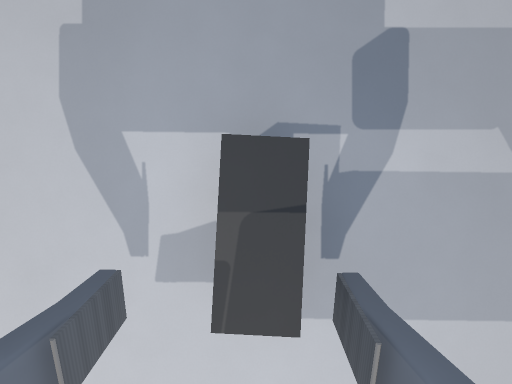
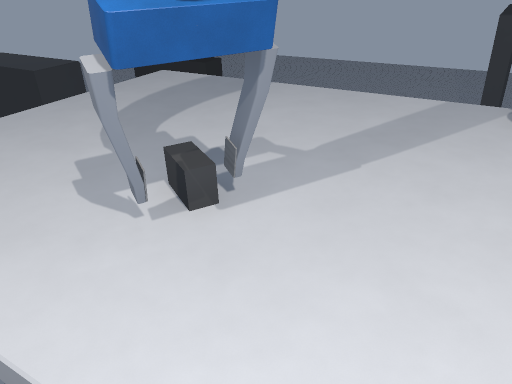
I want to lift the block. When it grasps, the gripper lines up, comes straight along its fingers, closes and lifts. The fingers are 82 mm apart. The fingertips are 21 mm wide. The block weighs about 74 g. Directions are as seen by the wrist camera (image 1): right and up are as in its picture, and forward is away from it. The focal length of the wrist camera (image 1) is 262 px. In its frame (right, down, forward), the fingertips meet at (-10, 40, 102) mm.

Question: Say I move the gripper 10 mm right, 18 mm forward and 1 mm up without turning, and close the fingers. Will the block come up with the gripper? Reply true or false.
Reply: true

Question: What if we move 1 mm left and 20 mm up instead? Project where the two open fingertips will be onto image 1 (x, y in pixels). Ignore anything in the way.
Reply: (120, 242) and (330, 244)

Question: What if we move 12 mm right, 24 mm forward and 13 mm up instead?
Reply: (173, 247) and (343, 249)
